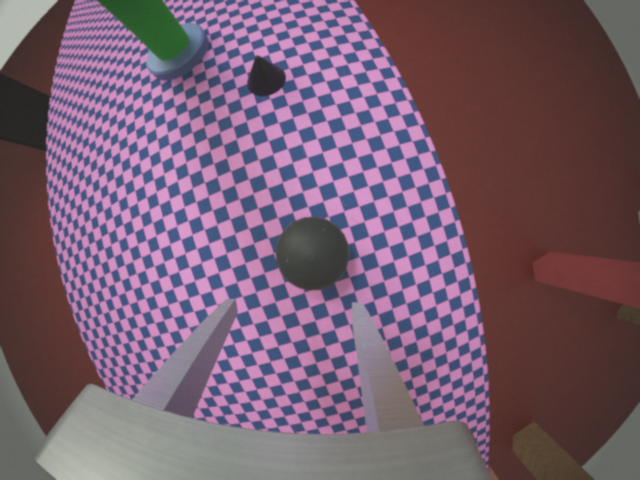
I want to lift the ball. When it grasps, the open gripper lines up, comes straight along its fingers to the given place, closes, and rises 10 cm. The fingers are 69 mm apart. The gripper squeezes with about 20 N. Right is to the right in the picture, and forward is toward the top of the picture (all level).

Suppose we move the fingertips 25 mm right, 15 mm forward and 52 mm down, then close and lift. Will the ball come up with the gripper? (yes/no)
no

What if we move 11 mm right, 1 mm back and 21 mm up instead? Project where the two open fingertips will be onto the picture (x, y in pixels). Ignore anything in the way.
(244, 318) and (376, 320)

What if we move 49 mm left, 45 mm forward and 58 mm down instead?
(203, 230) and (282, 230)
